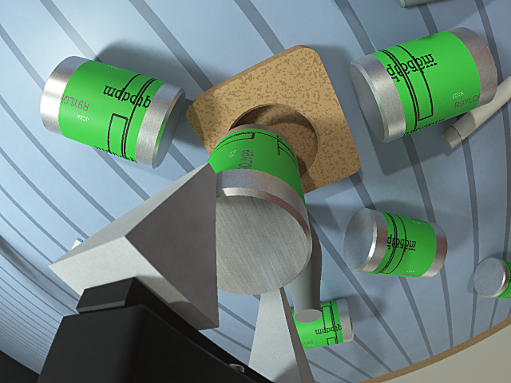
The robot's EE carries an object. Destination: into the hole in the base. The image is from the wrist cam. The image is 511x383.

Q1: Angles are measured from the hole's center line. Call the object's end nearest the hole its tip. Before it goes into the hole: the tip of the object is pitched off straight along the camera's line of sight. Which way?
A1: Away from the lens
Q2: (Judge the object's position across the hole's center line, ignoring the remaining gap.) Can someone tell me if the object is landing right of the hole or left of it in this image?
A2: It's landing left of it.
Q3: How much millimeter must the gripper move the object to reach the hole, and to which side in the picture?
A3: 13 mm to the right
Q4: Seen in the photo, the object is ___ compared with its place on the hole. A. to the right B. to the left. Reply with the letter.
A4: B
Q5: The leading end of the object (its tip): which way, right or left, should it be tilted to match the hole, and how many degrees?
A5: Left, 2°
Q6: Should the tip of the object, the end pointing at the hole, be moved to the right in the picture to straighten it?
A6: No
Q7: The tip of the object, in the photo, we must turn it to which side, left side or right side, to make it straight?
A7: left
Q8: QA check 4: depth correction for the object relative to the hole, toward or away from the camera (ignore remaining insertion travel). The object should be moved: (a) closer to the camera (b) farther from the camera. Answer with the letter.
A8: a
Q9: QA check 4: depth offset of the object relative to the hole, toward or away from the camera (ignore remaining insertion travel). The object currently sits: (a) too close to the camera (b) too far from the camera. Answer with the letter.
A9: b
